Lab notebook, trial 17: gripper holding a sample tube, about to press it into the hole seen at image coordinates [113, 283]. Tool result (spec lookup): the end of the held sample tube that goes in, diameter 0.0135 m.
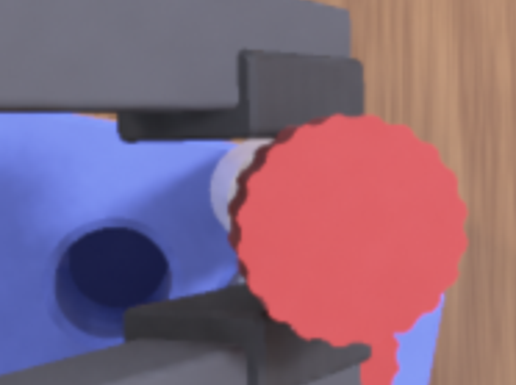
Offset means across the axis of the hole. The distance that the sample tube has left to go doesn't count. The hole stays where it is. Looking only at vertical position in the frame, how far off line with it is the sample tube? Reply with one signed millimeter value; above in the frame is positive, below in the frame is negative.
+12 mm
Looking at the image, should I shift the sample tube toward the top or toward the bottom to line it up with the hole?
Shift it toward the bottom of the image.
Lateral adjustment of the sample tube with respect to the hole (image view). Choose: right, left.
Left
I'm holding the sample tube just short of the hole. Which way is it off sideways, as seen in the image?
Right.
